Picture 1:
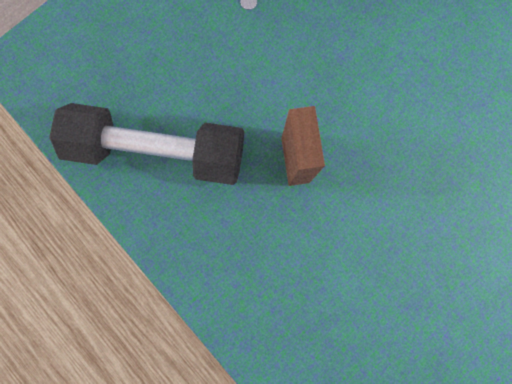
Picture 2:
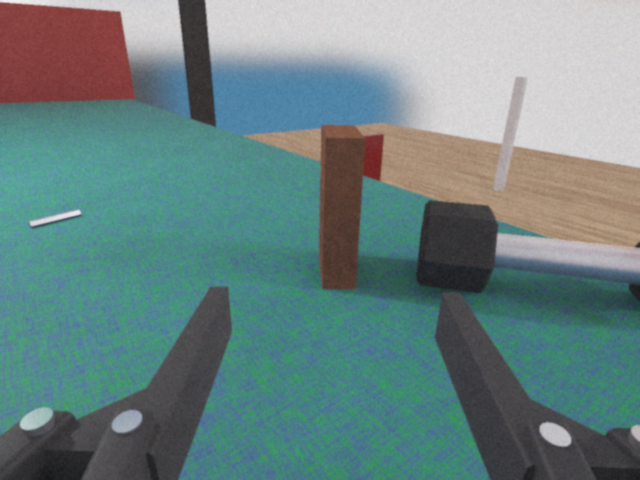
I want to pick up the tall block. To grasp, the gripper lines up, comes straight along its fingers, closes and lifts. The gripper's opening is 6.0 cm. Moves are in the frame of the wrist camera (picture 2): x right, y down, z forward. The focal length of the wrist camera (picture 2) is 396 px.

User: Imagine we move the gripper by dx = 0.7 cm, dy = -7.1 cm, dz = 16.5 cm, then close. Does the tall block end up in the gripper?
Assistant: Yes

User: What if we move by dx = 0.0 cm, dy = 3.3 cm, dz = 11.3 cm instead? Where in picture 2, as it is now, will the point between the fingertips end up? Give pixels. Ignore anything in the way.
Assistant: (327, 334)

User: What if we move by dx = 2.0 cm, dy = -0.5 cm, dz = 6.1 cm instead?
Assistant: (374, 276)
